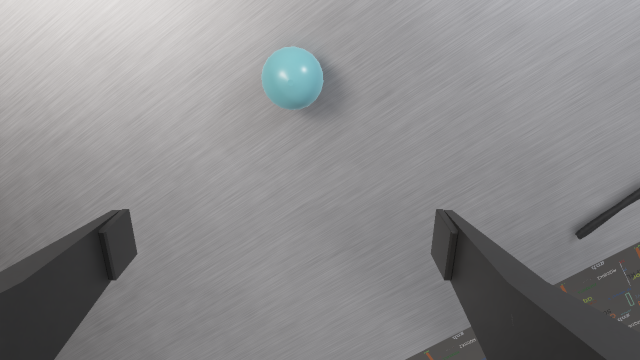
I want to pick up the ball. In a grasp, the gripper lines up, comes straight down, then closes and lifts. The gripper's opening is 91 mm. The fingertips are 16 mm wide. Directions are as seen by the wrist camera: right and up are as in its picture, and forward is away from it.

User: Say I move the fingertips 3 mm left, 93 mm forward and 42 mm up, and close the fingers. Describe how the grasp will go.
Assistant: The fingers miss it, and close on air.

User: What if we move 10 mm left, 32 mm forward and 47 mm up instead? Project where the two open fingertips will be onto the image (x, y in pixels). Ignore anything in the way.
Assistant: [147, 98] and [382, 99]
